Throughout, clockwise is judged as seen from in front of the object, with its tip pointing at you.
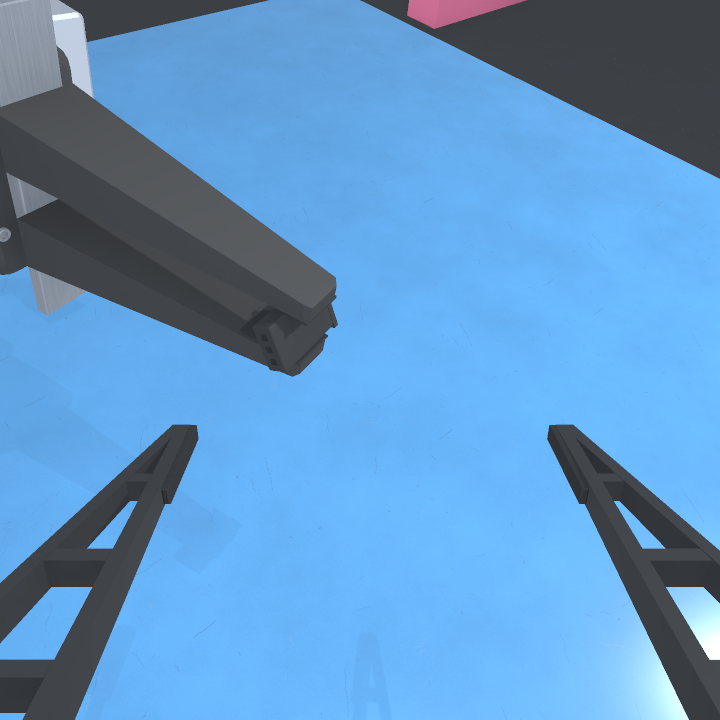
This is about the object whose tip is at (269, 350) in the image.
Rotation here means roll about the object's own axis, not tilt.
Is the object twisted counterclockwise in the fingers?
yes
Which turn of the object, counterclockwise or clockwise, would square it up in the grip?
clockwise
